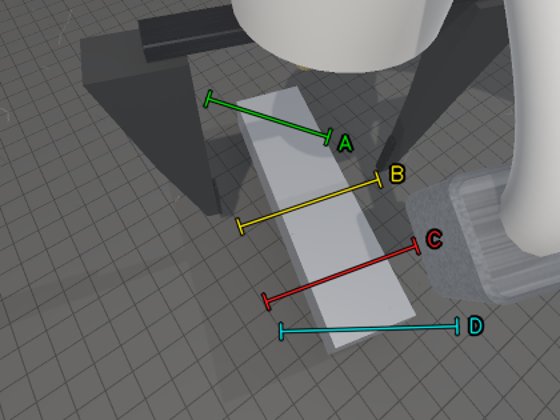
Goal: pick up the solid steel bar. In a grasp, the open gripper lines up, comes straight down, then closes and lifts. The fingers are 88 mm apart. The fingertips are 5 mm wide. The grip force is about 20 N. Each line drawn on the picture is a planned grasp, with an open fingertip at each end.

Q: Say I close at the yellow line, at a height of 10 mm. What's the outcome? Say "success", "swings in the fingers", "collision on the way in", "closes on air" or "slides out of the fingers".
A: success
